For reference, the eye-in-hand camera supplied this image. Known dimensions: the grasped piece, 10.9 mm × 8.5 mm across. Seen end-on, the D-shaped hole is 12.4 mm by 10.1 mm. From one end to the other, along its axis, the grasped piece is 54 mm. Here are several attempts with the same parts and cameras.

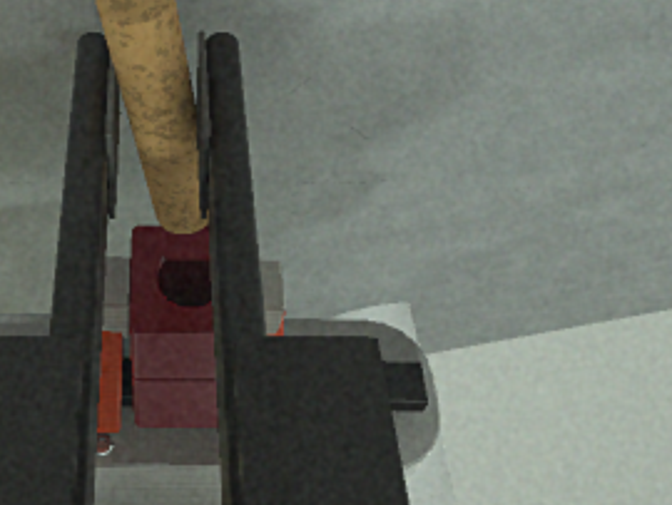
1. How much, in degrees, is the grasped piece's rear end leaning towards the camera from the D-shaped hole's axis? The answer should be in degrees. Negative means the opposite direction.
0
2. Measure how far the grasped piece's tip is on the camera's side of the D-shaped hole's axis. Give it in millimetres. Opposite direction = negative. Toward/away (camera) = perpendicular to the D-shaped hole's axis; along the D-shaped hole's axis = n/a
-3
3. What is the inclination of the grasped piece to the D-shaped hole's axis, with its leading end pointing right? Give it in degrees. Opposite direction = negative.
9
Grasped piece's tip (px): (185, 207)
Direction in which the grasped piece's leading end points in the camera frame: [0.15, 0.65, 0.75]

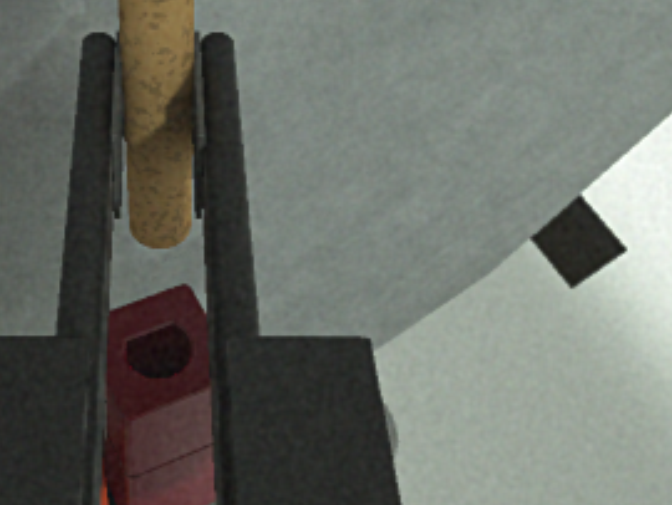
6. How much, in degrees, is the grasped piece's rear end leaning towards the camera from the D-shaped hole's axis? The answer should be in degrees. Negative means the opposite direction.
0
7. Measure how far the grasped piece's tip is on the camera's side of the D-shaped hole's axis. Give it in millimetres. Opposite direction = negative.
-8
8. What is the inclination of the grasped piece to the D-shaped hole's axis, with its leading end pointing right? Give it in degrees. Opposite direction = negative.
0
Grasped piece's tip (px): (160, 224)
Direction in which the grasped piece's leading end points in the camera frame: [0.01, 0.74, 0.67]

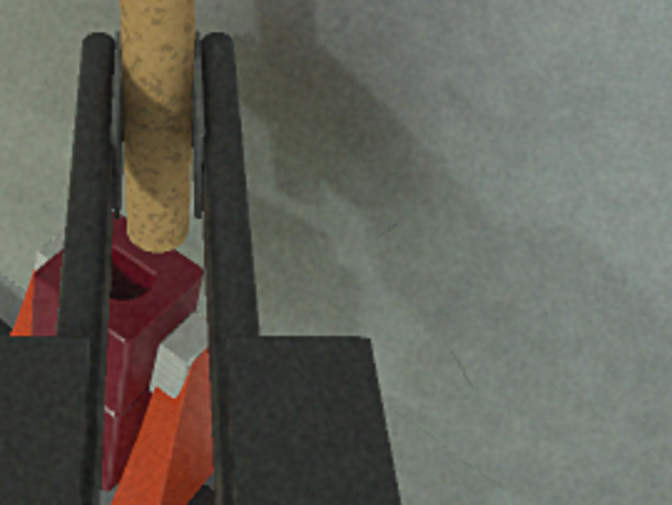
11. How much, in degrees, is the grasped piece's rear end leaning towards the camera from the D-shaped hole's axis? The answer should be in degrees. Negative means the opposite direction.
4
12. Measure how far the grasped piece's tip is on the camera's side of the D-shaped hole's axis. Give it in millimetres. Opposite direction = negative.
-1
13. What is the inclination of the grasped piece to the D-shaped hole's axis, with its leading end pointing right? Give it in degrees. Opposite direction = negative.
6
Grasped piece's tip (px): (157, 227)
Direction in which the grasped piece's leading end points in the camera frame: [0.00, 0.76, 0.65]

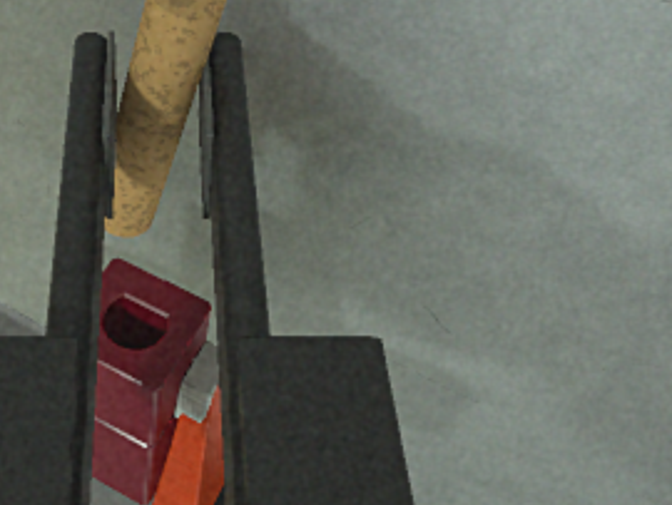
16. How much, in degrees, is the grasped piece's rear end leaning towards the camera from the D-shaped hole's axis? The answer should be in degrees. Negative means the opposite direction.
5
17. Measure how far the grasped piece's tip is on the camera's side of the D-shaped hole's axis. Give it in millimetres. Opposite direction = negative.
-3
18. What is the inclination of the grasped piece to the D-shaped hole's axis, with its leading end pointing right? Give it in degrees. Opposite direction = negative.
-8
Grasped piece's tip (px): (124, 211)
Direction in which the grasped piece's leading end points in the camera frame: [-0.19, 0.67, 0.72]

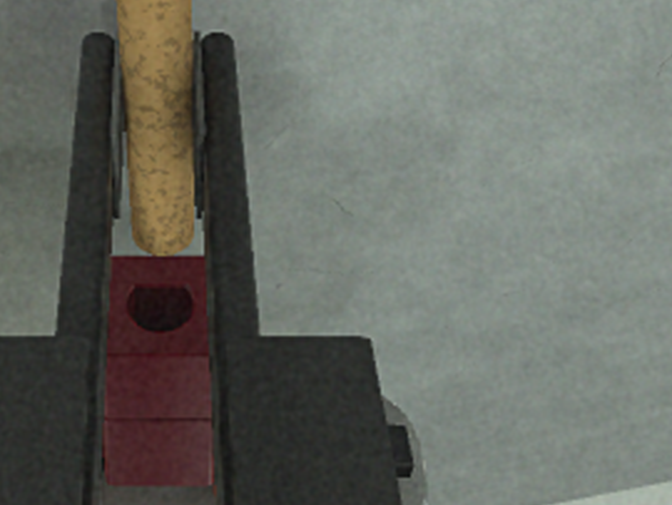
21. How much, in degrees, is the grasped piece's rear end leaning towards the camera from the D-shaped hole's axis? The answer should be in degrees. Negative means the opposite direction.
-2
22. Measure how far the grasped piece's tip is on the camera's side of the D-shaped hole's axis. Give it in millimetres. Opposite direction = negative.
0
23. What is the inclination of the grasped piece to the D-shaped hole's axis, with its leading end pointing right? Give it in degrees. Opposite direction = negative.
2
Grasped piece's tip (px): (163, 231)
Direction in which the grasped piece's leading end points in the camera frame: [0.03, 0.78, 0.62]

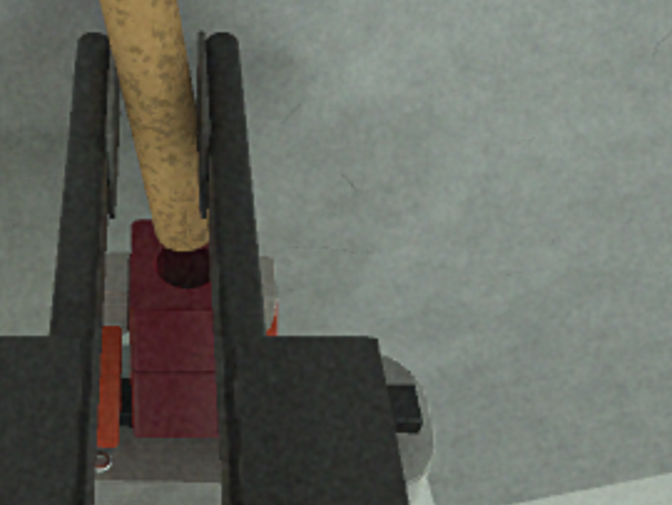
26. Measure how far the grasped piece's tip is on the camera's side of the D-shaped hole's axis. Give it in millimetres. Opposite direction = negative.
13
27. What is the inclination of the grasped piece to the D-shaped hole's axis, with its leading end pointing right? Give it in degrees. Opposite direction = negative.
9
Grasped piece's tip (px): (186, 226)
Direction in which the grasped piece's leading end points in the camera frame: [0.15, 0.75, 0.64]

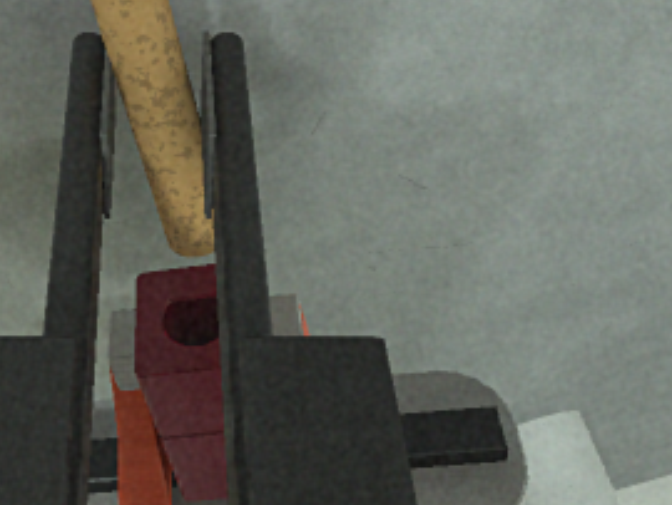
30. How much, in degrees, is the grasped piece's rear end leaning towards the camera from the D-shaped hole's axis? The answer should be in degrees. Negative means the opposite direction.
-5
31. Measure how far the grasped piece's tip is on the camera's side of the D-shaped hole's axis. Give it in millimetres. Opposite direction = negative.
-2
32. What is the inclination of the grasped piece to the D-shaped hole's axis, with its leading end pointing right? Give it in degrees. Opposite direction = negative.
1
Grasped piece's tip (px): (198, 233)
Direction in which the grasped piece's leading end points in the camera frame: [0.23, 0.79, 0.57]

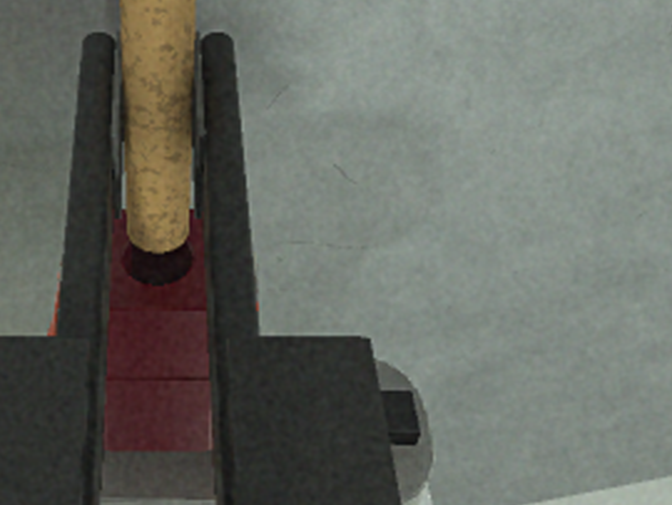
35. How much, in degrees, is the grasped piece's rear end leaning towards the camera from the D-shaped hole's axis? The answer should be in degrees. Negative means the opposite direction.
0
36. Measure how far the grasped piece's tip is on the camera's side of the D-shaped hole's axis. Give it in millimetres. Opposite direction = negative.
0
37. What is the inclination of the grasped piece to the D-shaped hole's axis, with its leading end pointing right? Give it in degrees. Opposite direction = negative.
0
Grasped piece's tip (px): (157, 227)
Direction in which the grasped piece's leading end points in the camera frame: [0.00, 0.76, 0.65]
